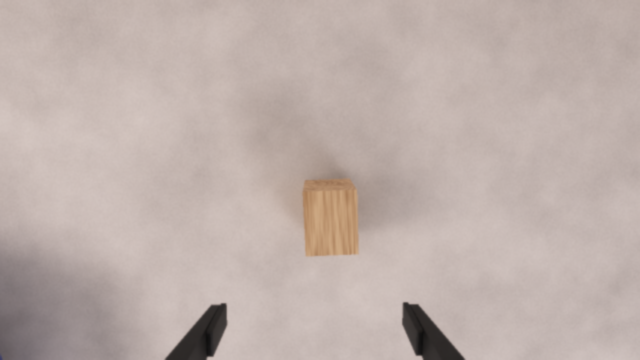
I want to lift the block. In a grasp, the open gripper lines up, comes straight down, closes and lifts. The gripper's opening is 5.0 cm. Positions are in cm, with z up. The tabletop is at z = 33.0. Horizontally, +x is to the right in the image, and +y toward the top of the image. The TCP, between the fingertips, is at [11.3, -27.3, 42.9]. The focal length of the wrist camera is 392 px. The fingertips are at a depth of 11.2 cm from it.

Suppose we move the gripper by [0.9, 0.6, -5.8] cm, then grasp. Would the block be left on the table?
Yes

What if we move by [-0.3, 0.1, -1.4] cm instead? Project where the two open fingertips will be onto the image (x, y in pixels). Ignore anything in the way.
[226, 290] and [382, 290]

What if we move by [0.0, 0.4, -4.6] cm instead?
[252, 250] and [377, 250]
